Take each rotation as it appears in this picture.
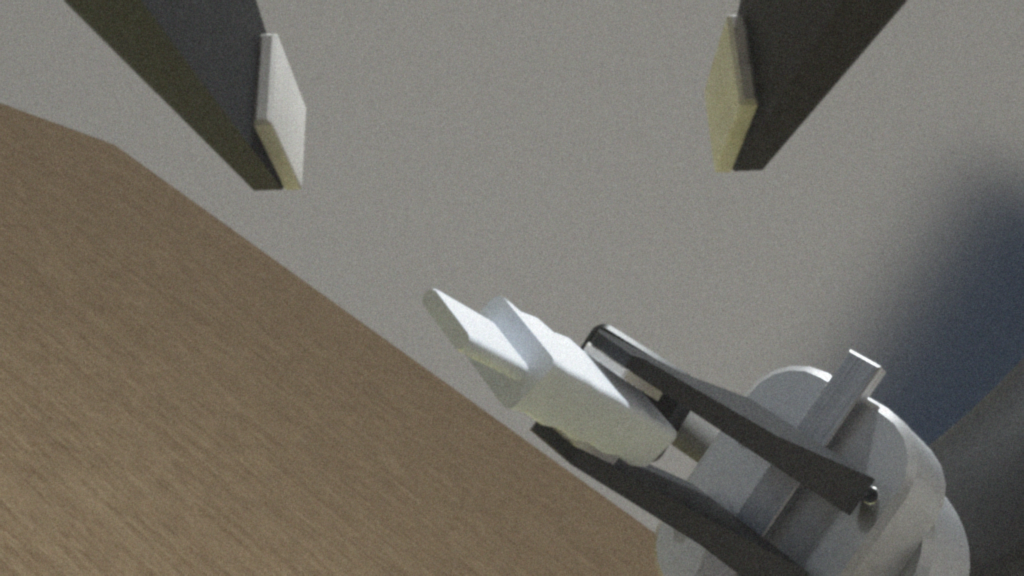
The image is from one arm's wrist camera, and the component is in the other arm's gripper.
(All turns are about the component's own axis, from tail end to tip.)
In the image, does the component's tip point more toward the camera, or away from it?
toward

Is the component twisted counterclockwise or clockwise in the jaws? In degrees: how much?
clockwise, 12°
